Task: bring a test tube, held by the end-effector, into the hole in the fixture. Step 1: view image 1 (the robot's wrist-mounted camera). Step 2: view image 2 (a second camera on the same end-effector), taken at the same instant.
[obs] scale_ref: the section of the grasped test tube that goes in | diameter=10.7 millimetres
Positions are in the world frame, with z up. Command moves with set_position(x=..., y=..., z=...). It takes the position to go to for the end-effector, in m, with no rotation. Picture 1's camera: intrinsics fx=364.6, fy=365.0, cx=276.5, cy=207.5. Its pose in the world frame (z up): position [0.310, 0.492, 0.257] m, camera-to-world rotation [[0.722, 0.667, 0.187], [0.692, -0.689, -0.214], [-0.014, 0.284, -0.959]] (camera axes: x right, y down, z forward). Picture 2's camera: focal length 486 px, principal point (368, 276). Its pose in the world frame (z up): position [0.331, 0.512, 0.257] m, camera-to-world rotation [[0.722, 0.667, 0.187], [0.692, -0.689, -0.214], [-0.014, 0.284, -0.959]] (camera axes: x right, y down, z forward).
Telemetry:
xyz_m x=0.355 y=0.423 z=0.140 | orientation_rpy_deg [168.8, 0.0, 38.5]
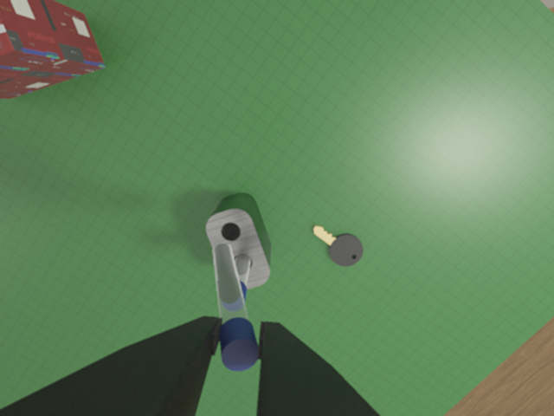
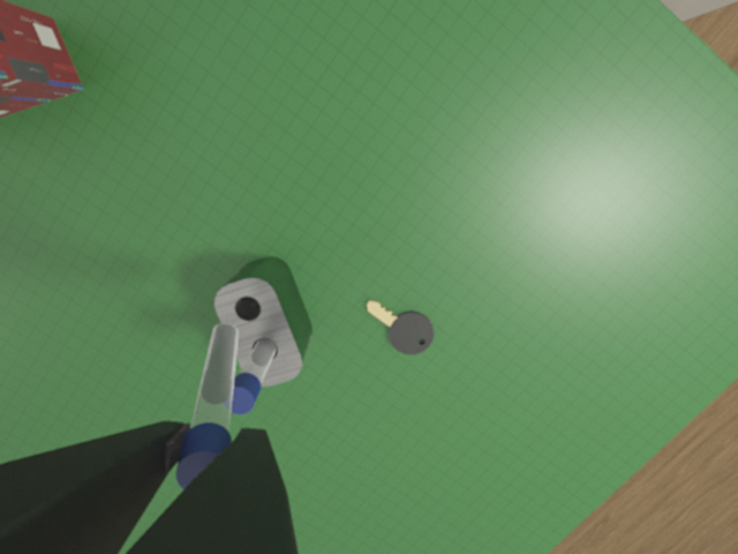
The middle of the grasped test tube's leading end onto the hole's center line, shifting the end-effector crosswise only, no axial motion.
set_position(x=0.357, y=0.421, z=0.140)

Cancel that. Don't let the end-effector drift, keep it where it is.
set_position(x=0.355, y=0.423, z=0.140)
